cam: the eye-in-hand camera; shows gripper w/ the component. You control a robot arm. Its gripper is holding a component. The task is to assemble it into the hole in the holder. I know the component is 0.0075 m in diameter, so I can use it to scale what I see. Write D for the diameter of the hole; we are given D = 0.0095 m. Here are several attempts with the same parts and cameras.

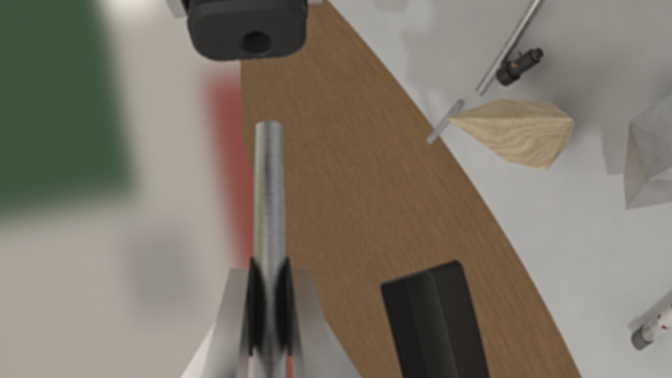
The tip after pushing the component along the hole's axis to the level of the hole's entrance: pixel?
(267, 56)

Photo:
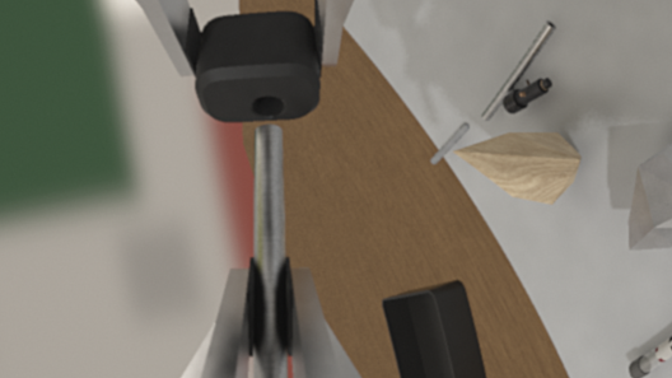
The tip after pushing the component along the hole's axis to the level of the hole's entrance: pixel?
(268, 107)

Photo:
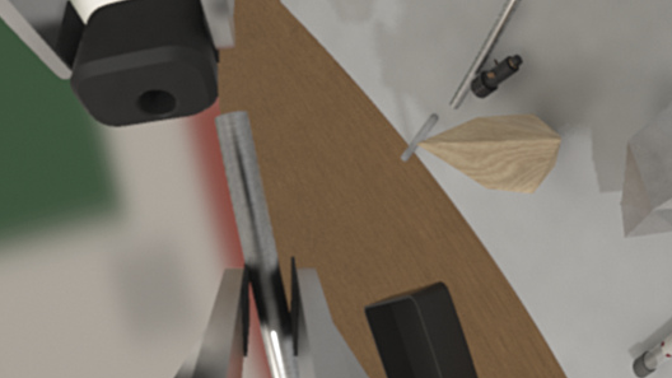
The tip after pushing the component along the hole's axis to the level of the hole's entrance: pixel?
(229, 96)

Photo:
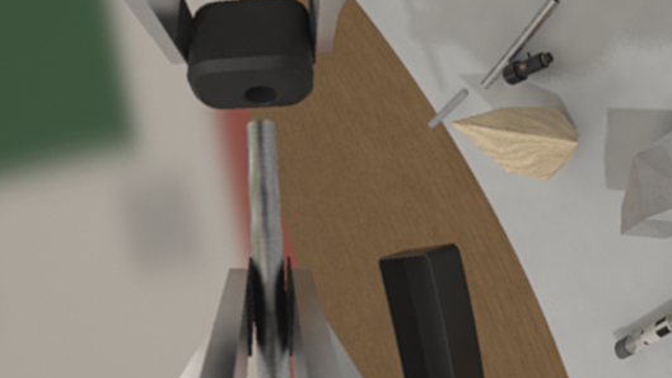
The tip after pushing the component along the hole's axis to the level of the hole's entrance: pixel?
(260, 91)

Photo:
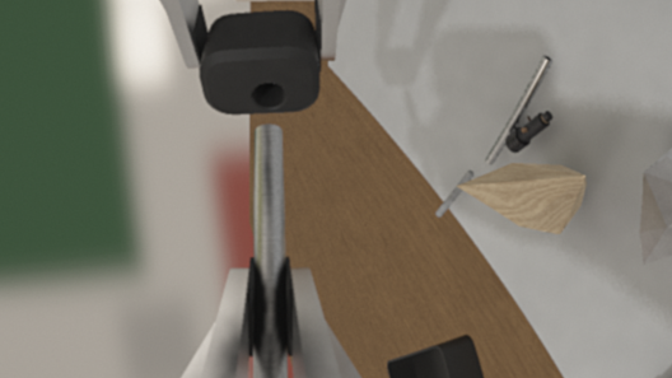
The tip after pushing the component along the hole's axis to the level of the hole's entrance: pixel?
(269, 101)
